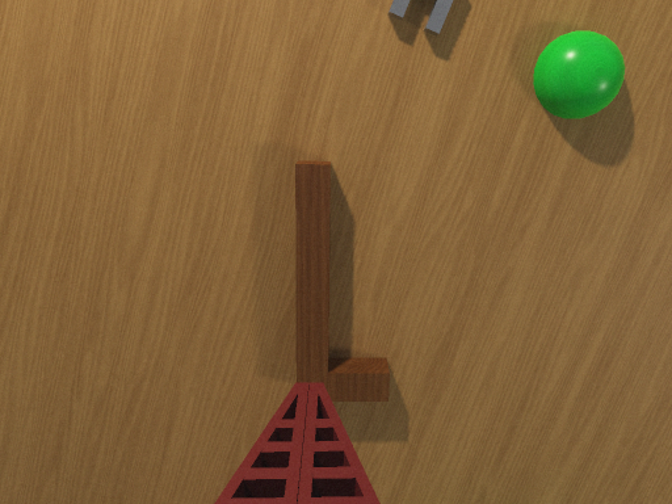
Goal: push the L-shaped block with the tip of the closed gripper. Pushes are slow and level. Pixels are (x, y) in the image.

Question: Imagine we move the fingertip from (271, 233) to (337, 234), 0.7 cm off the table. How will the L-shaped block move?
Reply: It slides, and turns clockwise by about 25° (seen from above).
